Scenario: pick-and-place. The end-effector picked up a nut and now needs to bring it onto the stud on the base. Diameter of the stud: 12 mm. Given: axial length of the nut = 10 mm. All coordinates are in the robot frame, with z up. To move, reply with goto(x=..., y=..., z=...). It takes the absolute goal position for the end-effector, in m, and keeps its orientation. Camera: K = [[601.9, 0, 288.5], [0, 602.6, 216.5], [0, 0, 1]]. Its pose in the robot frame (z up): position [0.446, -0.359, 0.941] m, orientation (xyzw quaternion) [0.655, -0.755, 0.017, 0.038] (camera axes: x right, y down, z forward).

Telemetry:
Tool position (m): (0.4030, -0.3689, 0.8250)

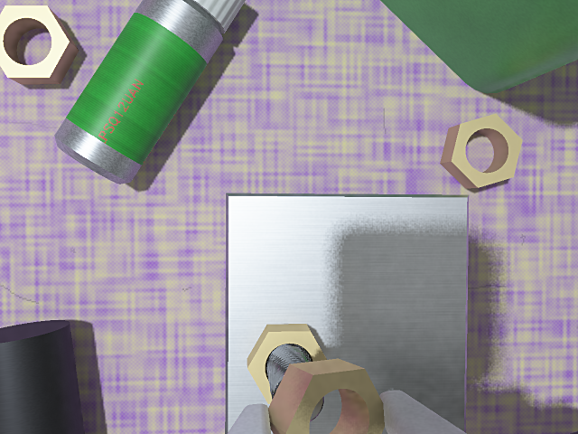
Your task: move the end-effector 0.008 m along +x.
goto(x=0.4110, y=-0.3689, z=0.8250)
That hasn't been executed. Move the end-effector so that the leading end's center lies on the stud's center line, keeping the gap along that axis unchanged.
goto(x=0.4010, y=-0.3668, z=0.8250)
